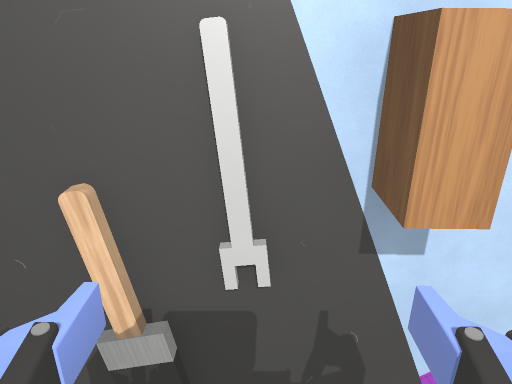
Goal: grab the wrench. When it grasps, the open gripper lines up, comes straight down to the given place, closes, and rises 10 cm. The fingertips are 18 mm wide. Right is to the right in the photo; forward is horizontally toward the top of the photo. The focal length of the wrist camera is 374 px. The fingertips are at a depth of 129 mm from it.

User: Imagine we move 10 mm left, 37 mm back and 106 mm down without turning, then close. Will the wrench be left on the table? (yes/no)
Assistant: no

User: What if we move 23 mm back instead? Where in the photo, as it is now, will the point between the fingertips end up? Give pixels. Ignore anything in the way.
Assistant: (256, 356)

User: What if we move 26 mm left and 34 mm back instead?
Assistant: (187, 378)
